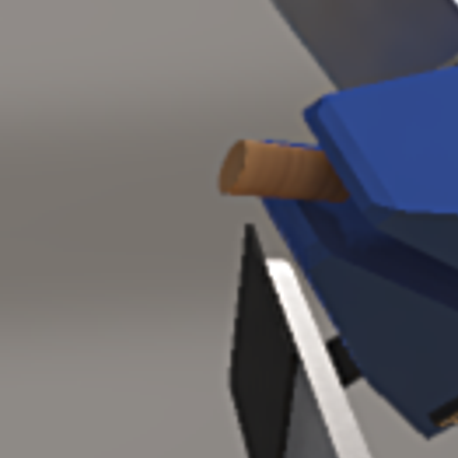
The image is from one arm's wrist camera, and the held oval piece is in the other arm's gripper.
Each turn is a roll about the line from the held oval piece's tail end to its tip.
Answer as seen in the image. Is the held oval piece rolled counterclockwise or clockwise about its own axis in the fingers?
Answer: counterclockwise
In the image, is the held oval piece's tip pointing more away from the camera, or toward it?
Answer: toward
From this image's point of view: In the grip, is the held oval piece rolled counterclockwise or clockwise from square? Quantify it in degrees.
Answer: counterclockwise, 32 degrees
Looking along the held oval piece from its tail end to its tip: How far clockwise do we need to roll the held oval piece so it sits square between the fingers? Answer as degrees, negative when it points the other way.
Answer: -32
